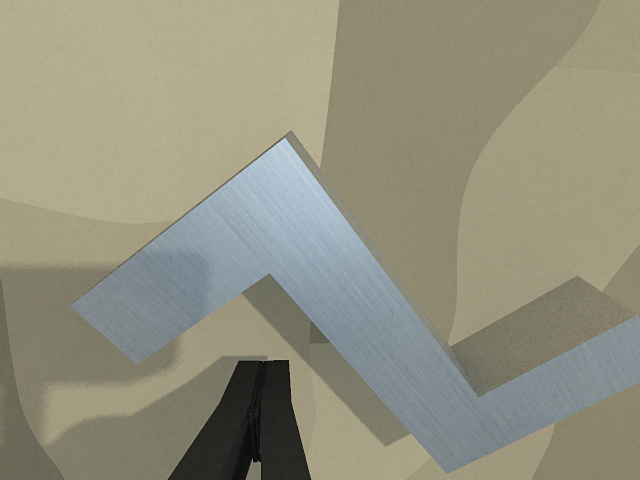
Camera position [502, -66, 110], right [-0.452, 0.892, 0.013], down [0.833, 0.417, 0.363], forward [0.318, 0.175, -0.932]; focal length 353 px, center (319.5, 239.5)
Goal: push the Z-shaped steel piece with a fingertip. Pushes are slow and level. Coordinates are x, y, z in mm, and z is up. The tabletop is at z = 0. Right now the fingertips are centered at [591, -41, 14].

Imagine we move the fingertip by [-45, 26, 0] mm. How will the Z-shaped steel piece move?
It slides along with almost no turn.
